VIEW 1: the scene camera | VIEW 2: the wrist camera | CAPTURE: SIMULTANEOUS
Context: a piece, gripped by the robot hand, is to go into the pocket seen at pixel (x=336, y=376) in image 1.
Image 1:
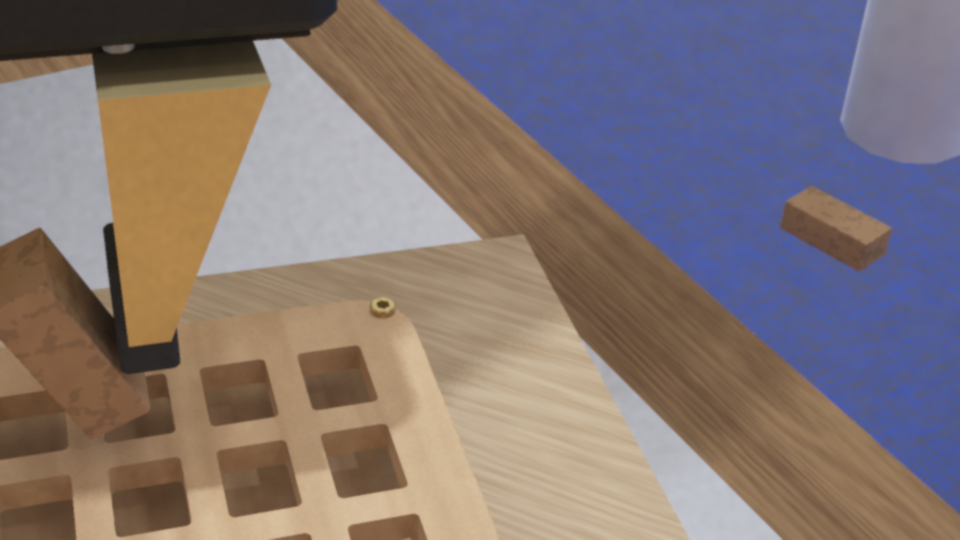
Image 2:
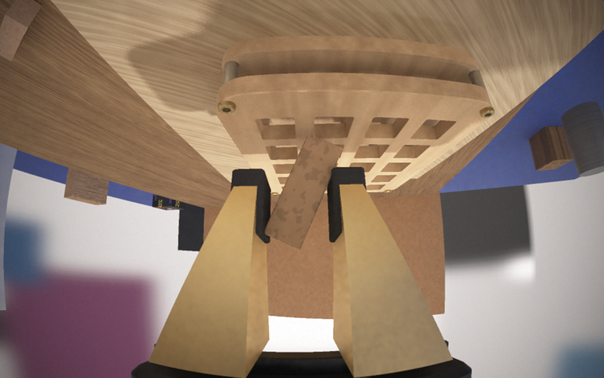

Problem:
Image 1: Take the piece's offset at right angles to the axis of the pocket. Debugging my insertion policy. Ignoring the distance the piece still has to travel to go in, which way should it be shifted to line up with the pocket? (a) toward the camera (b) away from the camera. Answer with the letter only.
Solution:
b
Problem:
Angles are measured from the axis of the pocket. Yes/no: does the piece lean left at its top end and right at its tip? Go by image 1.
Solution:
yes
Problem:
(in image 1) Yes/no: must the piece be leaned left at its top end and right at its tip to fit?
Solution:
no
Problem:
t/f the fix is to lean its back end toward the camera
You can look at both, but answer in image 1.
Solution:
false
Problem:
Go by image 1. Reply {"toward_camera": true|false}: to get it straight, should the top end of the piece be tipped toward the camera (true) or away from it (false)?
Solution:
{"toward_camera": false}
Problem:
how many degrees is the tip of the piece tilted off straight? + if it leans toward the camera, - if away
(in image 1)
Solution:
-3.9°
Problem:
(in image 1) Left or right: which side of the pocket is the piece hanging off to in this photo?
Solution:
left
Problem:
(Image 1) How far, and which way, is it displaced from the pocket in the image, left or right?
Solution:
43 mm left
